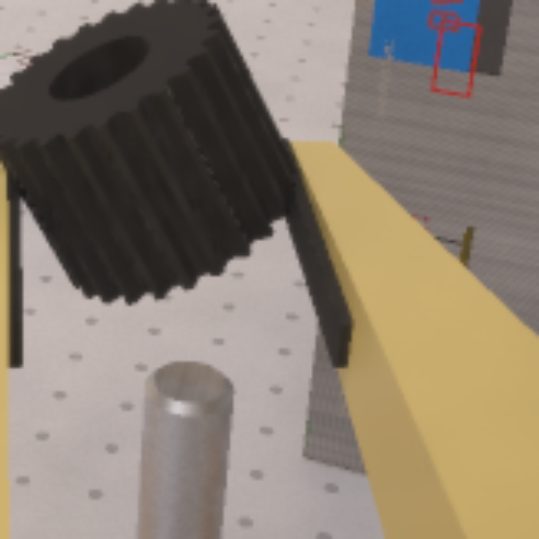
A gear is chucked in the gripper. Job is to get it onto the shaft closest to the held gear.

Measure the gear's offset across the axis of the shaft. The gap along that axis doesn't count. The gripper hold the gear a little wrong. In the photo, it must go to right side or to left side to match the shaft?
Right side
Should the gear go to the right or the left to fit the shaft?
It should go to the right.
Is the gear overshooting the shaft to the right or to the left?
left
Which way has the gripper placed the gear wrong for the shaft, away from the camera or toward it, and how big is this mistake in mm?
Away from the camera, 10 mm.
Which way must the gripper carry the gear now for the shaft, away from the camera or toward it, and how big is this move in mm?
Toward the camera, 10 mm.
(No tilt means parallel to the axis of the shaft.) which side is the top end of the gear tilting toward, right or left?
left
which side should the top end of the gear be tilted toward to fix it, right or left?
right
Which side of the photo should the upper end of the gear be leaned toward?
The right.
